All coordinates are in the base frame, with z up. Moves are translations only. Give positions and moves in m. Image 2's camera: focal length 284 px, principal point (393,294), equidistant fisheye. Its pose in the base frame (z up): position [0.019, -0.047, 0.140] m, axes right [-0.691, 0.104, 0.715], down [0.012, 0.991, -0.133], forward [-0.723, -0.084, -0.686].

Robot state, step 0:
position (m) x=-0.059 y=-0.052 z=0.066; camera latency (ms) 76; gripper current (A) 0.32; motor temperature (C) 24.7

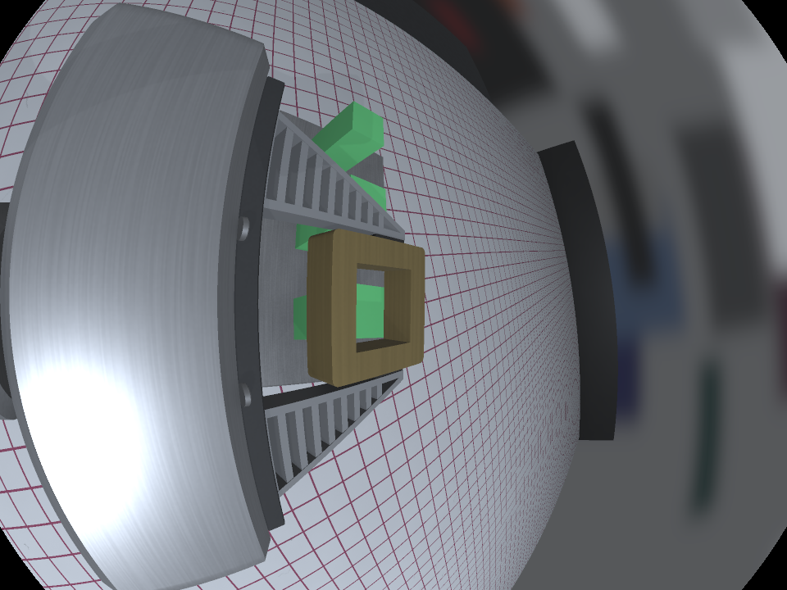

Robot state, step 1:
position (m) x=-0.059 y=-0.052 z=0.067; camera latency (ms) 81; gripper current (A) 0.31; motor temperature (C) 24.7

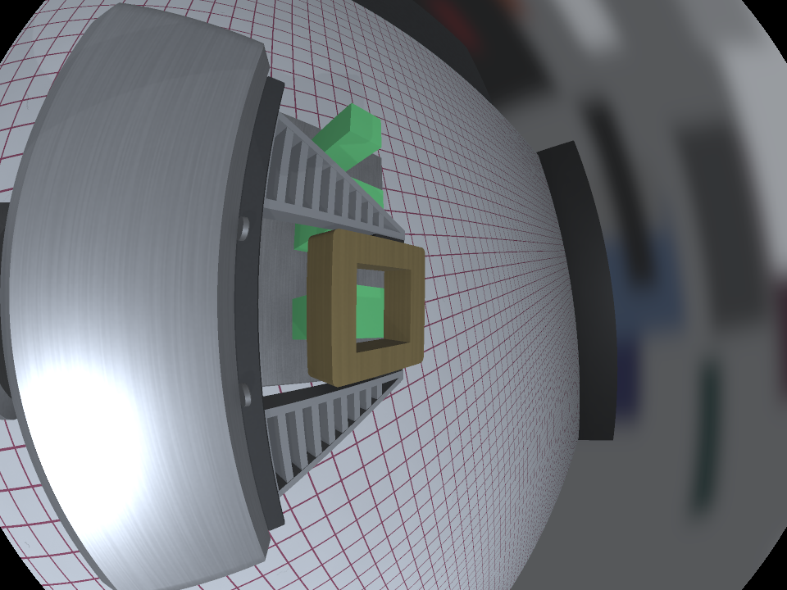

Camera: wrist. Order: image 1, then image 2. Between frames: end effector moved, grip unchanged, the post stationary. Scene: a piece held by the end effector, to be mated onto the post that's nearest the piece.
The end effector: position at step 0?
x=-0.059 y=-0.052 z=0.066
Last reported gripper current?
0.31 A
